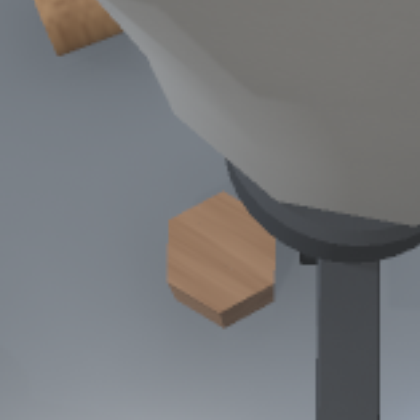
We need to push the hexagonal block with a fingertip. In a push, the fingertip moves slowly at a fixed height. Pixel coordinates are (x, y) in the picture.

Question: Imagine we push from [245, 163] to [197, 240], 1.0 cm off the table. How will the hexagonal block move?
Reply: It slides, and turns counterclockwise by about 35° (seen from above).
